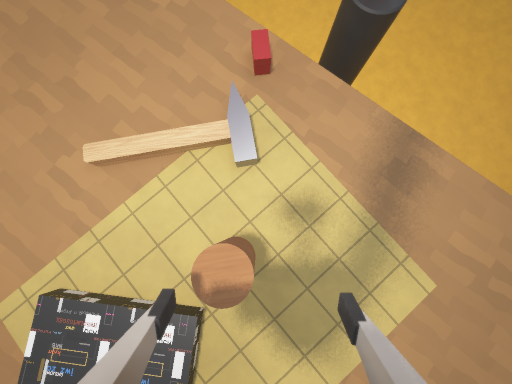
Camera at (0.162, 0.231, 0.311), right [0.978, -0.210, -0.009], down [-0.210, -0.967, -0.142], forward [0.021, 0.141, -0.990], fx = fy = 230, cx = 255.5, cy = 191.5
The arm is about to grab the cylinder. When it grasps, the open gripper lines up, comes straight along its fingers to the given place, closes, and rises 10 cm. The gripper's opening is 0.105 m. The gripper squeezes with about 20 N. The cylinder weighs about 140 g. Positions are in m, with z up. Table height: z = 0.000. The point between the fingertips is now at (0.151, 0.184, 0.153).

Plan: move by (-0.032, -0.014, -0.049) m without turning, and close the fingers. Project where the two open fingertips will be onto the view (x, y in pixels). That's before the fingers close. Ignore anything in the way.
(161, 305) and (285, 307)

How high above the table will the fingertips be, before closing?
0.105 m

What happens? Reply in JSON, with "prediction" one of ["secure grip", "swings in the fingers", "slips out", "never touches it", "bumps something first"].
{"prediction": "slips out"}

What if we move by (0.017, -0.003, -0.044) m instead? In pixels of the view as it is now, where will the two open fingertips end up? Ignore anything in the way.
(214, 281) and (340, 283)

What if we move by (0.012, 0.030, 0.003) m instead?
(184, 247) and (345, 250)

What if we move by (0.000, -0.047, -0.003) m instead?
(189, 372) and (355, 377)

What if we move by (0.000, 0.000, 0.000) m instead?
(175, 297) and (337, 301)
